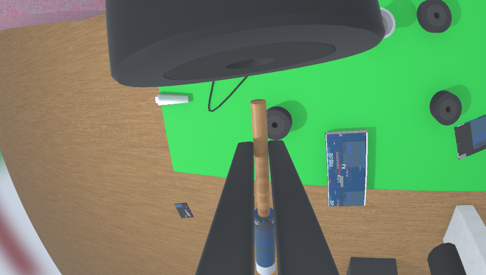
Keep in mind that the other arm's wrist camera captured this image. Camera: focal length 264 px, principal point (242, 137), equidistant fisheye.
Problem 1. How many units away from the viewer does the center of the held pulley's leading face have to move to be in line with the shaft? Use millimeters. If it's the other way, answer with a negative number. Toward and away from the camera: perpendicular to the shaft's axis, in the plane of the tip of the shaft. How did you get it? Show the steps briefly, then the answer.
Leading end at (249, 63), shaft at (258, 101)
Gap along the axis ≈ 26.8 mm
Pushed straight on, it lands at (258, 192)
Its miss has a component of 82.5 px toward the viewer
Scale that way ≈ 1.48 px/mm
Offset = 82.5 / 1.48 = 55.7 mm
Answer: 55.7

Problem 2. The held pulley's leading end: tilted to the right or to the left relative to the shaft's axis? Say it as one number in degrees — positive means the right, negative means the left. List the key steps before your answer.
Leading end at (249, 63)
10 mm back along its center line: (240, 8)
If it were straight, that would be at (245, 3)
The difference has a component of 5.5 px to the left
At about 6.1 px/mm, that's 5.5 / 6.1 = 0.9 mm
Its rear end leans asin(0.9 / 10) = 5° that way, so its leading end points to the right
Answer: 5

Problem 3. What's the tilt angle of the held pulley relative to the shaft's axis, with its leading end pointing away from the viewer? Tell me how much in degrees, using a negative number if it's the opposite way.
-19
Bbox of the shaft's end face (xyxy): [250, 98, 266, 104]
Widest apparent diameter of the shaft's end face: 16 px
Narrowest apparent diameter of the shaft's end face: 5 px
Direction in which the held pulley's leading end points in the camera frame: [0.16, 0.98, 0.13]
